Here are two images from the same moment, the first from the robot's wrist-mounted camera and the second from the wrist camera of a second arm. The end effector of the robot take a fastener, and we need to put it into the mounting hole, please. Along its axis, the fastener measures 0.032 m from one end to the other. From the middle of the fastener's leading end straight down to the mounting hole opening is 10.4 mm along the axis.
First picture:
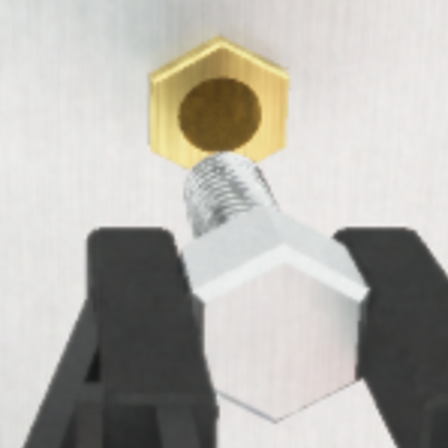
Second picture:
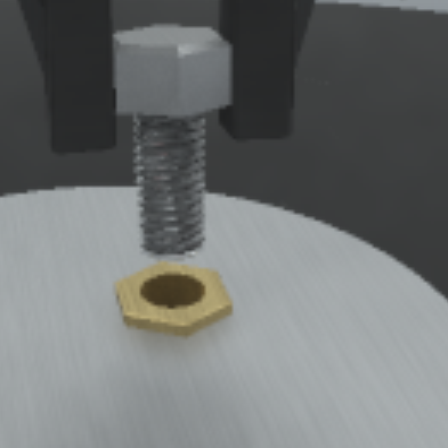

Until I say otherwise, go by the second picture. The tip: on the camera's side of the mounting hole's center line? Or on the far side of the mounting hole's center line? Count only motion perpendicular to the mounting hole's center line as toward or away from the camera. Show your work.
The second picture: tip at [171, 247], mounting hole at [172, 290]
The first picture: tip at [223, 189], mounting hole at [220, 116]
Let g be the gap along the axis, d the offset away from the second picture's camera, and s the offset to the right in the second picture
s ≈ -0.2 mm
In the second picture it looks 6.4 mm out along the axis: 0.85 g + 0.53 d = 6.4
In the first picture it looks 8.2 mm out along the axis: 0.47 g - 0.76 d + 0.44 s = 8.2
Solving: g = 10.3 mm, d = -4.5 mm
Final answer: Camera's side
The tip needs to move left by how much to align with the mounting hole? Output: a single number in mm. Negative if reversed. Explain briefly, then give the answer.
Tip at [171, 247], mounting hole at [172, 290]
Gap along the axis ≈ 10.4 mm
Pushed straight in, it lands at [171, 305]
Its miss has a component of 1.2 px left
Scale that way ≈ 6.43 px/mm
Offset = 1.2 / 6.43 = 0.2 mm
Final answer: -0.2
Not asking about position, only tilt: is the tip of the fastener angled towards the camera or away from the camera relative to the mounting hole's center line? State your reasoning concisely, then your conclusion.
If it were straight, the fastener would be seen about 60° from end-on
It's seen about 66° from end-on
Its tail end leans 66 - 60 = 6° away from the camera, so its tip points towards the camera
Final answer: Towards
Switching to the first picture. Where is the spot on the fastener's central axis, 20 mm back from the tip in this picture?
[255, 274]
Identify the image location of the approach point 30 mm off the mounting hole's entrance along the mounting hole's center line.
[267, 254]
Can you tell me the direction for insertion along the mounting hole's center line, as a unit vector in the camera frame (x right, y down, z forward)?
[0.00, -0.36, 0.93]
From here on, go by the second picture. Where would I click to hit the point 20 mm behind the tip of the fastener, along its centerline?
[168, 119]
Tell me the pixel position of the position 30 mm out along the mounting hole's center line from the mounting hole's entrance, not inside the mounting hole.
[173, 114]
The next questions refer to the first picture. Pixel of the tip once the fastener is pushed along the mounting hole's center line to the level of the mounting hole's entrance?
[210, 147]
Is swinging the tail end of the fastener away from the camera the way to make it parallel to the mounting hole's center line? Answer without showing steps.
Yes
